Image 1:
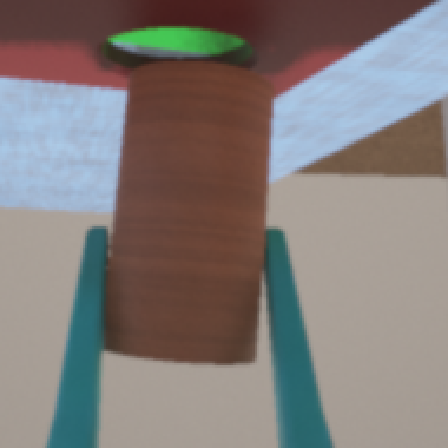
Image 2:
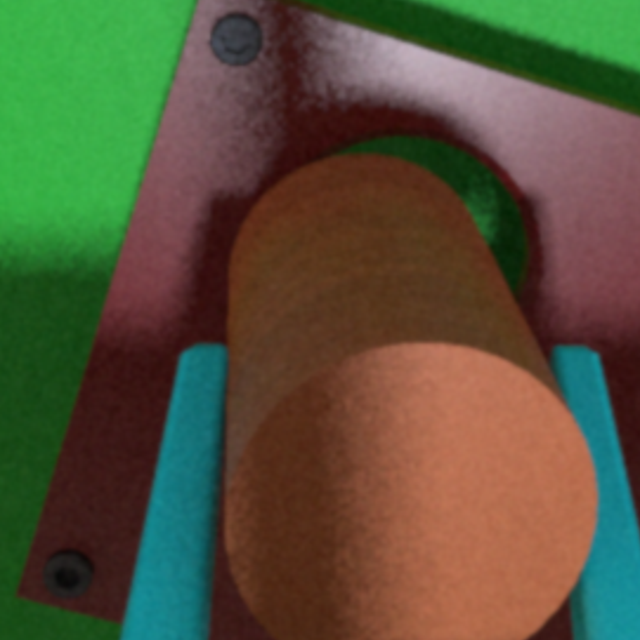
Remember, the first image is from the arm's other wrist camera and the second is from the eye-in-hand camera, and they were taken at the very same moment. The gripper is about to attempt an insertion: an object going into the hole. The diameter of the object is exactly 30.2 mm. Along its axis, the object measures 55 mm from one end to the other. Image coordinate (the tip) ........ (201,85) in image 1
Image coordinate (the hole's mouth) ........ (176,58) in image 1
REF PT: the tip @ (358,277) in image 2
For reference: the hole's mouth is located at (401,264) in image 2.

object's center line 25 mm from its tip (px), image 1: (191,205)
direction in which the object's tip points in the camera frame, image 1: [0.08, -0.96, 0.28]
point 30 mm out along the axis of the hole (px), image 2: (410,367)
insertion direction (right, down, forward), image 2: [-0.06, -0.22, 0.97]
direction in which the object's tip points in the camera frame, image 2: [-0.14, -0.21, 0.97]
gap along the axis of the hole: 5.5 mm
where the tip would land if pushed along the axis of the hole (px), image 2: (358,260)
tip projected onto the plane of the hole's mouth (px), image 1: (201,59)

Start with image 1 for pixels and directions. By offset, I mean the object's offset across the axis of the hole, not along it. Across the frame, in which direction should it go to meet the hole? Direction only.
left

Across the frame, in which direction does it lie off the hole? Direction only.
right

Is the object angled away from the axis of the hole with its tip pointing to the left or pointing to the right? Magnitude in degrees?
5° right

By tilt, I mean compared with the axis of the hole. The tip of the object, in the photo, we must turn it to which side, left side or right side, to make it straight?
left

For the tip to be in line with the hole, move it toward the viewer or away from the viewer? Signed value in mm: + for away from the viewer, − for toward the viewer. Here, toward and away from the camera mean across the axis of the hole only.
-0.6
